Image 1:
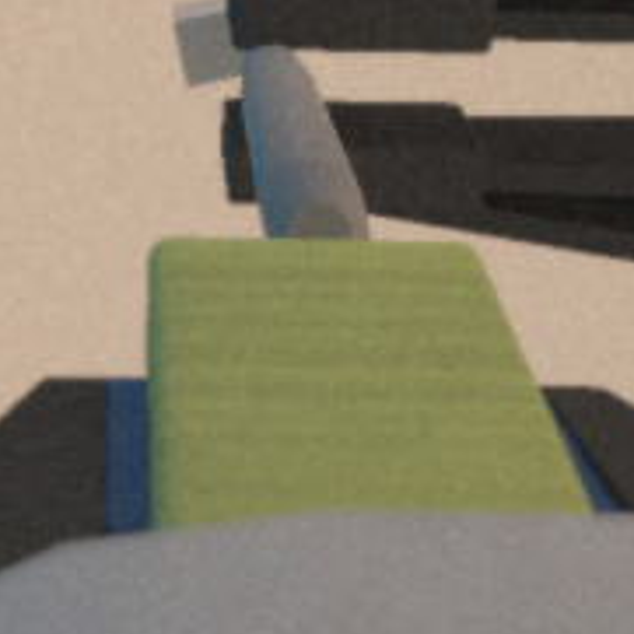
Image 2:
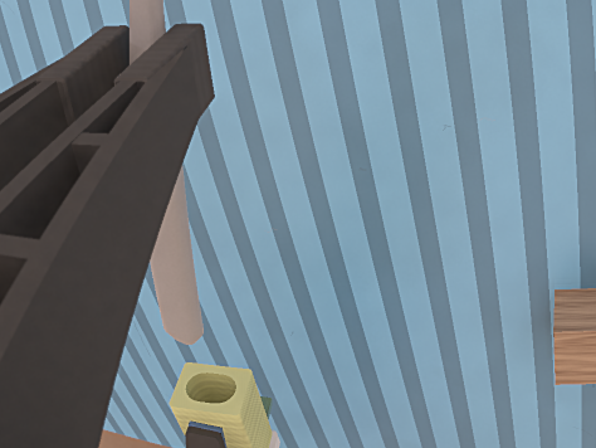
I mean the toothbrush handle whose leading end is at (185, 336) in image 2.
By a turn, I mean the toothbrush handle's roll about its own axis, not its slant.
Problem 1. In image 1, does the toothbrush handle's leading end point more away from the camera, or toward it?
Toward
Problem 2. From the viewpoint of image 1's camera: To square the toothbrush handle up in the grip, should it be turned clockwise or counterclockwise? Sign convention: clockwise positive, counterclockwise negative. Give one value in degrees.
14
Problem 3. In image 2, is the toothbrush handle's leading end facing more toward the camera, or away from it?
Away
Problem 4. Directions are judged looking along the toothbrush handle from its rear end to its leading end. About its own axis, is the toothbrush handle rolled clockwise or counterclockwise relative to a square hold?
Clockwise
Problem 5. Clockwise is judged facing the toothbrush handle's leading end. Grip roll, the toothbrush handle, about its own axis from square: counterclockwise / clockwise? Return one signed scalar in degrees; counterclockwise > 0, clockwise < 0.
14
